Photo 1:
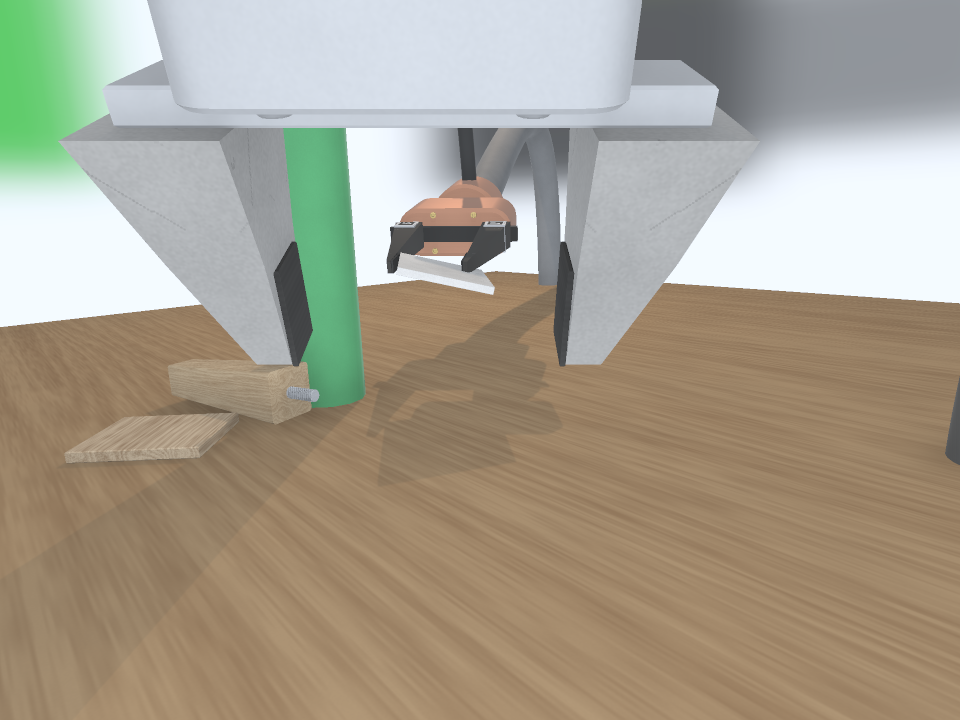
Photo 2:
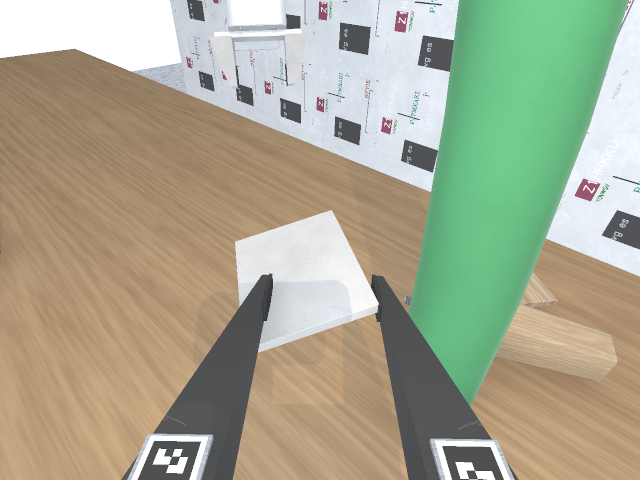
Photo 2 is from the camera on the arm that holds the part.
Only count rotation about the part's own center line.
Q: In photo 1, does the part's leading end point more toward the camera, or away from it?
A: toward
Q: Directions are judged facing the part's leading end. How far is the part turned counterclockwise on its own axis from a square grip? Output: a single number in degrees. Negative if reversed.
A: -13.6
